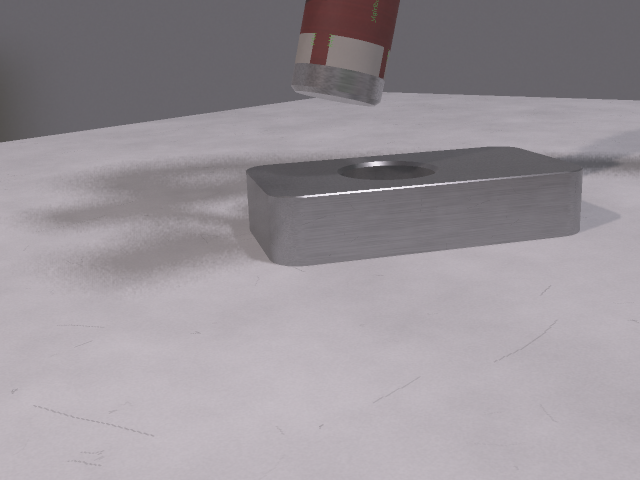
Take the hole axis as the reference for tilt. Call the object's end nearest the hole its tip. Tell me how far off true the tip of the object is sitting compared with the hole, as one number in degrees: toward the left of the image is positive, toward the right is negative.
12°
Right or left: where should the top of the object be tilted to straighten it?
left
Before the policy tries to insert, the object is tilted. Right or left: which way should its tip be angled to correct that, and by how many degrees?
Right, 12 degrees
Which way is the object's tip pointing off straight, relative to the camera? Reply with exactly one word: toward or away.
toward
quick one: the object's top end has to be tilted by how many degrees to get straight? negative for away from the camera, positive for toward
+9°
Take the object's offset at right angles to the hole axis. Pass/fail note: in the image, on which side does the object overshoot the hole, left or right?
Left
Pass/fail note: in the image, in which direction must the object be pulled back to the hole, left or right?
Right
